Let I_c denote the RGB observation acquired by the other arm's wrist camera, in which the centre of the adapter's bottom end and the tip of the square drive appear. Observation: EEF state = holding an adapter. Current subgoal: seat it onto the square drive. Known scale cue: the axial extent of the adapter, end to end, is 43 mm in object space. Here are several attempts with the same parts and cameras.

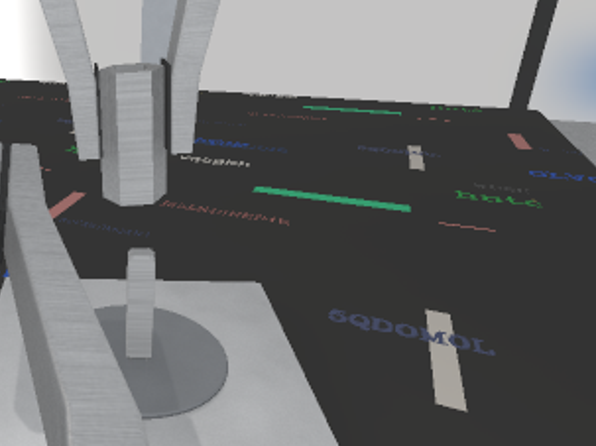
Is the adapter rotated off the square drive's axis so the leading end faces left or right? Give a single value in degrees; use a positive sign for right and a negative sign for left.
3
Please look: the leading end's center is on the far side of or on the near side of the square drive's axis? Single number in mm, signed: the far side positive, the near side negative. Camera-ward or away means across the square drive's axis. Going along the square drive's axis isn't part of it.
1.7
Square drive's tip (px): [141, 252]
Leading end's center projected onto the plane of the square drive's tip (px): [133, 249]

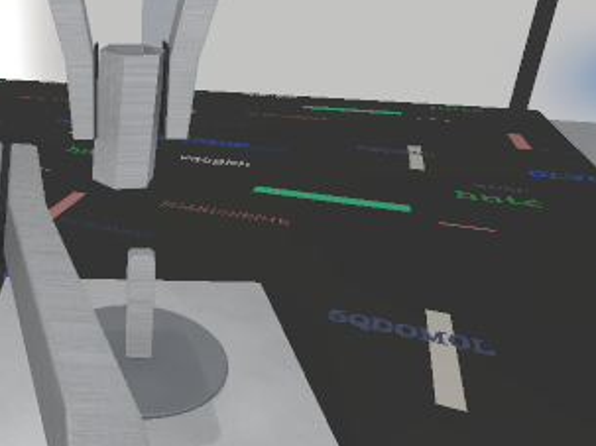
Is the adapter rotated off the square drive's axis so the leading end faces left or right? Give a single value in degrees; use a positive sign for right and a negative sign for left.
-3
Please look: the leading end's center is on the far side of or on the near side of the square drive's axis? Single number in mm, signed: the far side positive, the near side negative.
3.0
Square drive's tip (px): [141, 252]
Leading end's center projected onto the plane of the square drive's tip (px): [121, 247]

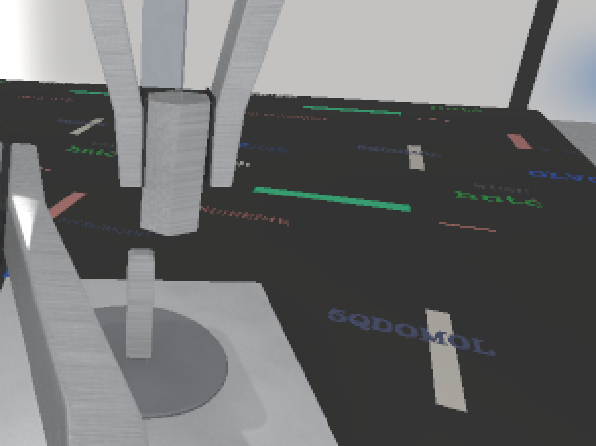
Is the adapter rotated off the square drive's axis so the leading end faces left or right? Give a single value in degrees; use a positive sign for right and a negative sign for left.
-2
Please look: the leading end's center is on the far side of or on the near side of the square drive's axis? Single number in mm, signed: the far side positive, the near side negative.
-0.5
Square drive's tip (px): [141, 252]
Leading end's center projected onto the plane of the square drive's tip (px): [166, 253]
